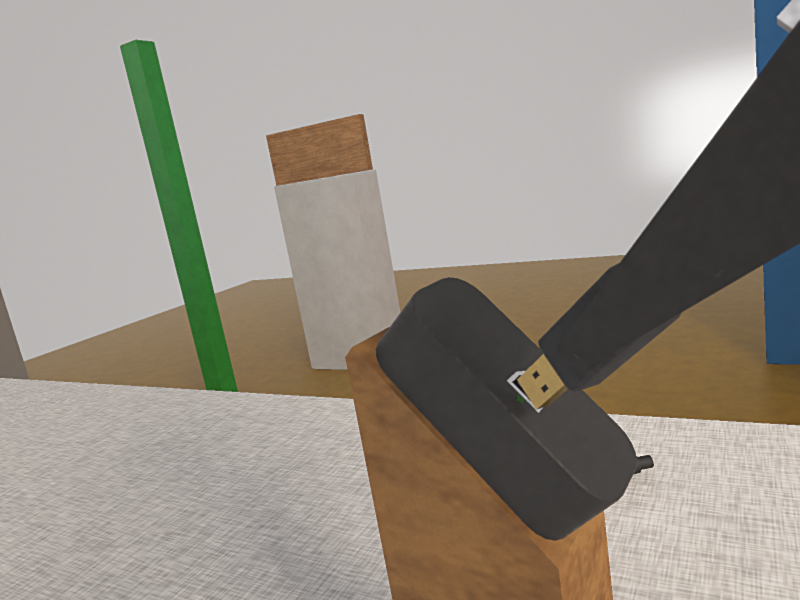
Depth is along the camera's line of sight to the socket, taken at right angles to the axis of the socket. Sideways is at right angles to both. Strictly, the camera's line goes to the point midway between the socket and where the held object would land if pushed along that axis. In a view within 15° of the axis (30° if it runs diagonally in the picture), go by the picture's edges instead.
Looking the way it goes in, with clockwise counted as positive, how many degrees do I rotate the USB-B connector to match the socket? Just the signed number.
-18.7

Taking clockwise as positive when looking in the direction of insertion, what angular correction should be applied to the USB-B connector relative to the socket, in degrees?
-18.7°

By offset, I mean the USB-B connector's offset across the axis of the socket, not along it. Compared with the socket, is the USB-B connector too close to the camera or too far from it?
Too close

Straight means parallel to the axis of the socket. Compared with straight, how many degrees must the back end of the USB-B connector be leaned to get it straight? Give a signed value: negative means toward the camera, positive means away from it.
+7.5°

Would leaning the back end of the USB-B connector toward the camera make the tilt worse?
Yes

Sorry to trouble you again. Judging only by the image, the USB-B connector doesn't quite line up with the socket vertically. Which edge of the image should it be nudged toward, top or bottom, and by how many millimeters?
Top, 1.5 mm

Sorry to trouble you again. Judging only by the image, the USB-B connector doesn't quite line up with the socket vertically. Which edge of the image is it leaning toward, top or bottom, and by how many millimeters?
Bottom, 1.5 mm
